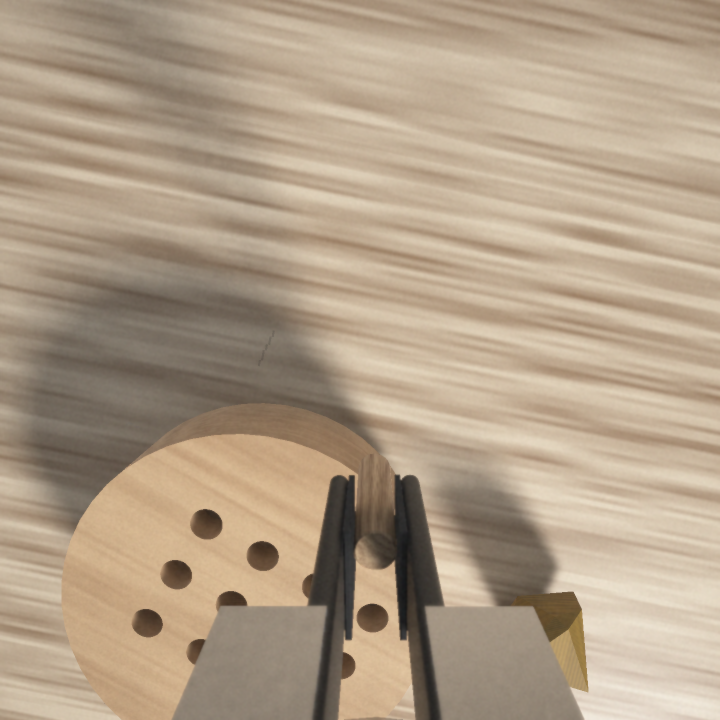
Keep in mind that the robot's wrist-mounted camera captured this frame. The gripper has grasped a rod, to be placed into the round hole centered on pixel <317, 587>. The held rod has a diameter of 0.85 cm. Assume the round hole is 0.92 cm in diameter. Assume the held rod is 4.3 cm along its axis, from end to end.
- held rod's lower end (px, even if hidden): (374, 468)
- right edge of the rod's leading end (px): (388, 469)
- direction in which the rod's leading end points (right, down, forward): [0.03, -0.18, 0.98]
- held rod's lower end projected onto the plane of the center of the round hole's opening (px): (374, 464)

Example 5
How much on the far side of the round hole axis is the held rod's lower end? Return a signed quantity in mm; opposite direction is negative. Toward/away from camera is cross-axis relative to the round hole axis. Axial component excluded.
-38.4

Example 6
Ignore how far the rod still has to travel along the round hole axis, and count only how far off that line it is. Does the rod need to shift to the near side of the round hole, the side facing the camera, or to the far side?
far

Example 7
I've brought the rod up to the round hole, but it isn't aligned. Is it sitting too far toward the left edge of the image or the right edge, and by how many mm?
The right edge, 12.3 mm

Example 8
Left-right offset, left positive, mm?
-12.3 mm
